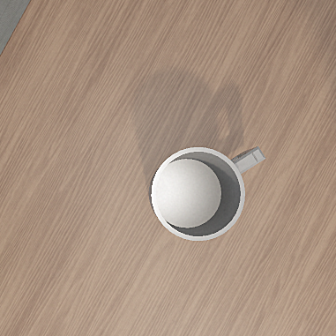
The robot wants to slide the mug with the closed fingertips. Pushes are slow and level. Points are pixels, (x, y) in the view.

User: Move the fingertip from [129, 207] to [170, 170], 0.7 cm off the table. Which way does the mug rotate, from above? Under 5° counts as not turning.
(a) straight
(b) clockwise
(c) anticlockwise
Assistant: b
